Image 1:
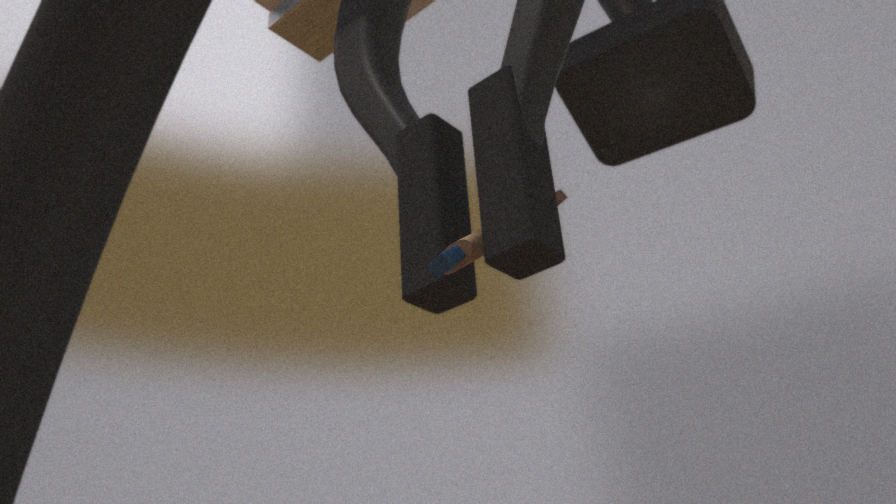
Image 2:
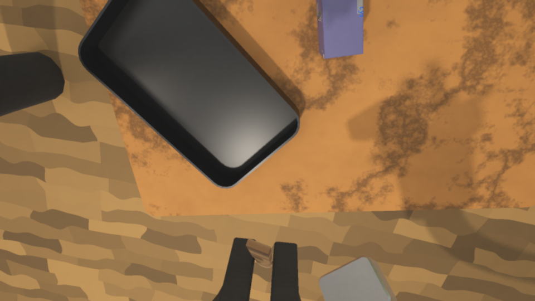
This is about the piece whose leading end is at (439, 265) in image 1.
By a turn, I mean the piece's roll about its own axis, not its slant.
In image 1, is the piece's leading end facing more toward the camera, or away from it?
toward
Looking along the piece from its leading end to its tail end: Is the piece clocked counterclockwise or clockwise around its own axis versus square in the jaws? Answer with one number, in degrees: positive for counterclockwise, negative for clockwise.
15
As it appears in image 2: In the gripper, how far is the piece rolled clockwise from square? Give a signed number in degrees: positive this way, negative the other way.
15
